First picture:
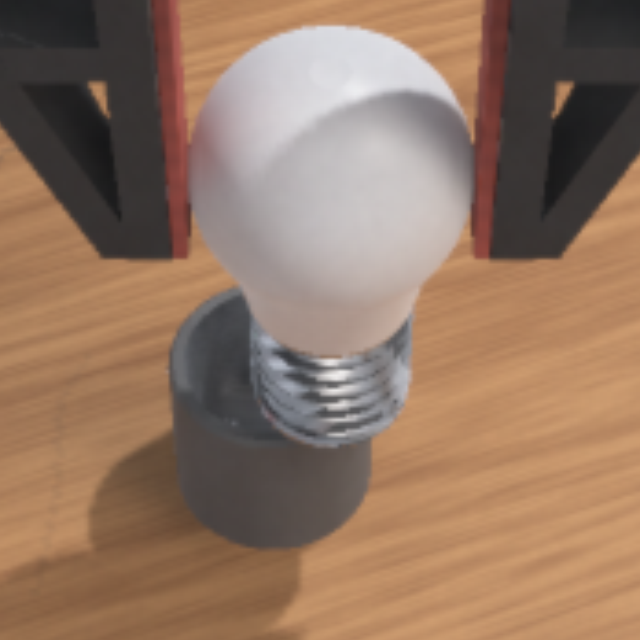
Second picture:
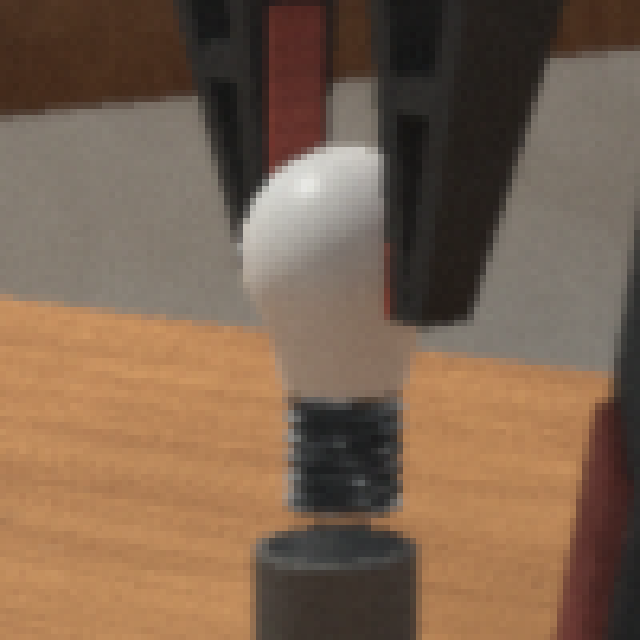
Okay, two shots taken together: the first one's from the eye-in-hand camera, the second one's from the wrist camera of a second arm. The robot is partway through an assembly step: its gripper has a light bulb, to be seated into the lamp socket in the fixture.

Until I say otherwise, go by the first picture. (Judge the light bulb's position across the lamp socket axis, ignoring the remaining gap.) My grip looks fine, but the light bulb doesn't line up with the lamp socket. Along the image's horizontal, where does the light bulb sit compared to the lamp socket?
To the right of it.
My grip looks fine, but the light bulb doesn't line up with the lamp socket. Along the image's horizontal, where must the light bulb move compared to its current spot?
To the left of it.
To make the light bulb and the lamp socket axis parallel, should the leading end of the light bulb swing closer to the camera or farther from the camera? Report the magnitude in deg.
0.0 degrees
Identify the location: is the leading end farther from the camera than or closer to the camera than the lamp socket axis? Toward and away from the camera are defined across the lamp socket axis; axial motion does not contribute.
Closer
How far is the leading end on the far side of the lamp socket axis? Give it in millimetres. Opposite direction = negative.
-4.1
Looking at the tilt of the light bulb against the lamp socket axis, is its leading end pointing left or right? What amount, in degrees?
0.1 degrees right
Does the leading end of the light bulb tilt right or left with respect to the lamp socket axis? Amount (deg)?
0.1 degrees right
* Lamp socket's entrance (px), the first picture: (271, 359)
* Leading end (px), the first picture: (331, 386)
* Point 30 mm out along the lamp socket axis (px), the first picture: (262, 91)
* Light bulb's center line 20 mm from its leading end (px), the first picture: (331, 215)
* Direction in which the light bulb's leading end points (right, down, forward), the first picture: [0.00, 0.61, 0.80]
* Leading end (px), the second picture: (344, 508)
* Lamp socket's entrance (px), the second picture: (334, 544)
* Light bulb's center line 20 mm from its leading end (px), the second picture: (344, 301)
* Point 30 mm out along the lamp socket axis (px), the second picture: (333, 226)
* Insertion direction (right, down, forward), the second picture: [0.03, 0.93, 0.37]
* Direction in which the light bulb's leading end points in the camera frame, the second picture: [0.03, 0.93, 0.37]
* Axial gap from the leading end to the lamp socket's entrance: 2.0 mm
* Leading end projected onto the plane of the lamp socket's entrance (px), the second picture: (344, 528)
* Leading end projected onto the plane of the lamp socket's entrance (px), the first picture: (330, 402)
